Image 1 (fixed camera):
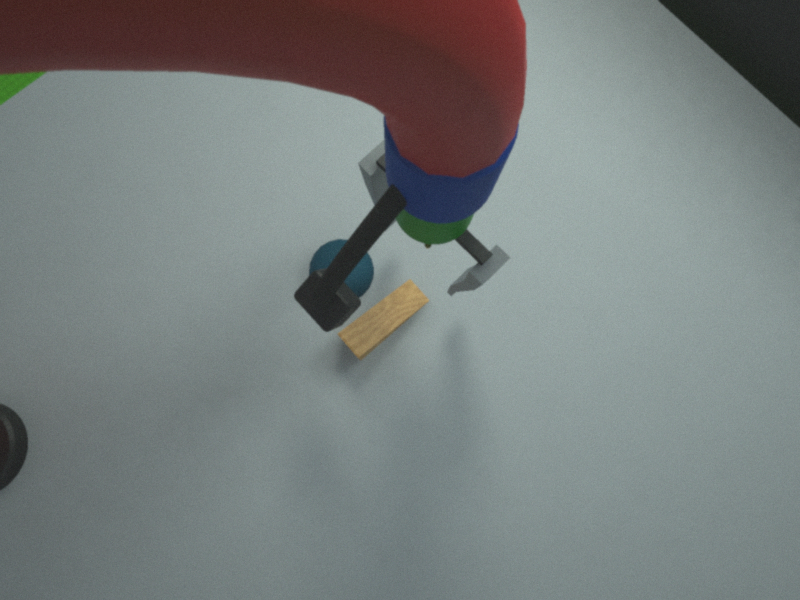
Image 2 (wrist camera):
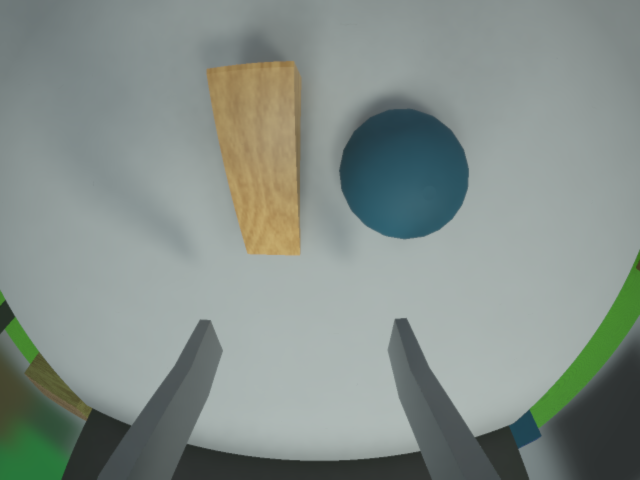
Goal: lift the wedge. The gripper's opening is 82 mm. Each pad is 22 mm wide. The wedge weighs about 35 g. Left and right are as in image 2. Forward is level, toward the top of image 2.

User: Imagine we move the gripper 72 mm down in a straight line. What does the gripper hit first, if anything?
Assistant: The table
